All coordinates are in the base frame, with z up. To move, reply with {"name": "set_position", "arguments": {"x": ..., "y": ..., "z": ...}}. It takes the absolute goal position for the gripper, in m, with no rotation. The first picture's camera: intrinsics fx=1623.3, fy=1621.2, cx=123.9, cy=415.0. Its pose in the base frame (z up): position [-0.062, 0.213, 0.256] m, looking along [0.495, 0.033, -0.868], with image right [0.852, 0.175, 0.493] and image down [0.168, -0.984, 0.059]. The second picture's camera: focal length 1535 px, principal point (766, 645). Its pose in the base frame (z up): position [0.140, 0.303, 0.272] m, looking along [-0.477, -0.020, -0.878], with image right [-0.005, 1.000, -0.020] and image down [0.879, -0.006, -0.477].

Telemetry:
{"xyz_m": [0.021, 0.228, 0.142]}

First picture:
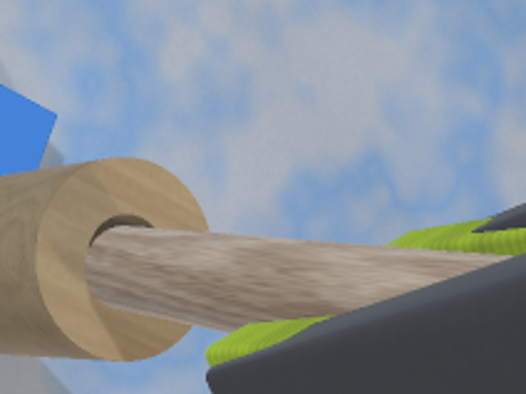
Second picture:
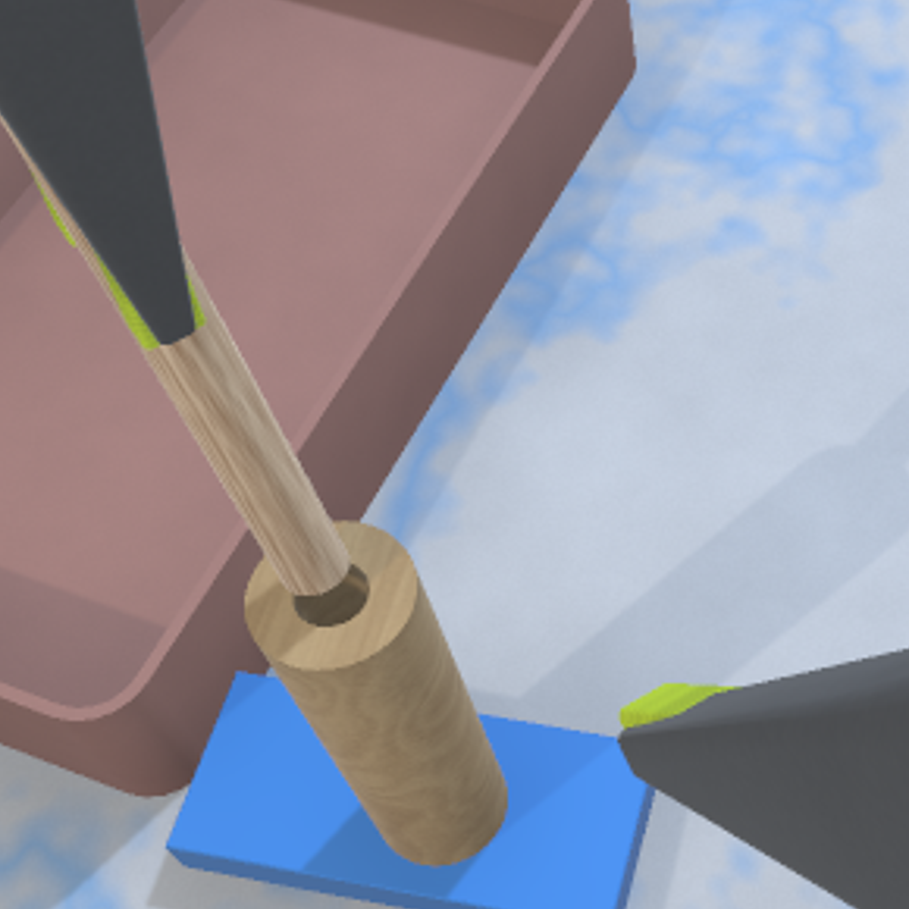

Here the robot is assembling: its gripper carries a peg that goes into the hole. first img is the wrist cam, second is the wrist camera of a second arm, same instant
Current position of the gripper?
[0.021, 0.228, 0.142]
